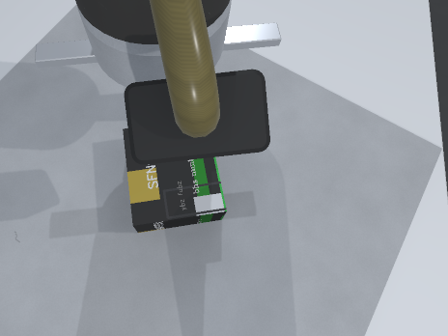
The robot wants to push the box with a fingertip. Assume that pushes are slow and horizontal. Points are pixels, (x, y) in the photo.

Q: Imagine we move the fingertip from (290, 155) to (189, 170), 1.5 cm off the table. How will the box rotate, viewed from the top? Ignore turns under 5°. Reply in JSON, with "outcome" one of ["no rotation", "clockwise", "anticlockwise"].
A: {"outcome": "no rotation"}

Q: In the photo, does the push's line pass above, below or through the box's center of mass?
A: Through it

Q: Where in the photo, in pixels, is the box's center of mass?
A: (172, 174)

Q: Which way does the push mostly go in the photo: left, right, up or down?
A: left
